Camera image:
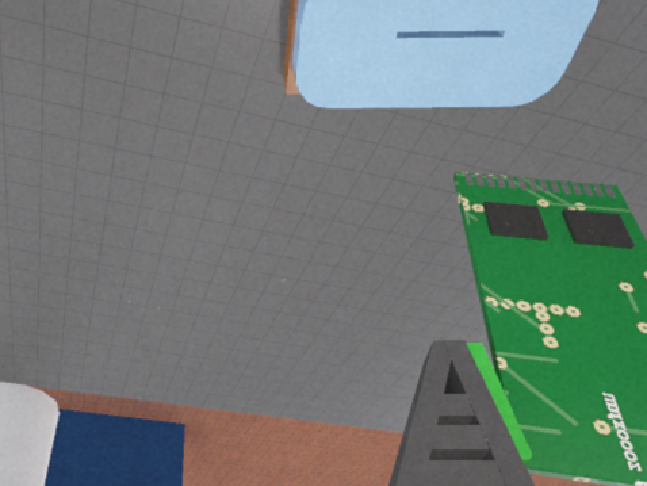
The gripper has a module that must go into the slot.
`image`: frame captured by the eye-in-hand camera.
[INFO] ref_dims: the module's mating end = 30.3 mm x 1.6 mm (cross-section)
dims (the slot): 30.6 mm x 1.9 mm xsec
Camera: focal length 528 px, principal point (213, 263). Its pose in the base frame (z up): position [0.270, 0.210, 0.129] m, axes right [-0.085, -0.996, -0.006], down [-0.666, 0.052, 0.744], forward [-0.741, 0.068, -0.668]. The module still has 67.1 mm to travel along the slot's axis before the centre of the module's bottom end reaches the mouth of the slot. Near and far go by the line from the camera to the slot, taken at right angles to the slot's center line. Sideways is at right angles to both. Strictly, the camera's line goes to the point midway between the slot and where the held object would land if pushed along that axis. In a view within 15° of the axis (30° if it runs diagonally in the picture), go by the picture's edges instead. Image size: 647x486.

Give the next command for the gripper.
Tilt the module's back end 7° right and 6° farther from the camera, pivoting on its tip. Shift the module 1.7 mm right and 3.2 mm farther from the camera. Then slide it straight in.
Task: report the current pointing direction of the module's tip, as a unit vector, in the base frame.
[-0.01, -0.16, -0.99]
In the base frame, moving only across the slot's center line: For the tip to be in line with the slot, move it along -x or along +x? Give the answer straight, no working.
-x
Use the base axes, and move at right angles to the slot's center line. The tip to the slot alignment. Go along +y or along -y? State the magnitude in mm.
3.3 mm -y
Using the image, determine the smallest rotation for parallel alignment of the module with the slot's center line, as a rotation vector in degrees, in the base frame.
[9, -1, 0]
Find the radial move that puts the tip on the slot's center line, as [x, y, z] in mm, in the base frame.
[-1.4, -3.3, 0.0]
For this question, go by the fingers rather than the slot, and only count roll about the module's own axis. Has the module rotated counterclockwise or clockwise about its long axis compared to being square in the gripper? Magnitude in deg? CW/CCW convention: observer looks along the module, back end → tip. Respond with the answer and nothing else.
0°
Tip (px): (533, 181)
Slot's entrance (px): (450, 34)
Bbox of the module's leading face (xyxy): [453, 170, 616, 191]
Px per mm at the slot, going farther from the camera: 3.0
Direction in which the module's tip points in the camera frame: [0.16, -0.73, 0.66]
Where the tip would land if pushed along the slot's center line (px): (439, 30)
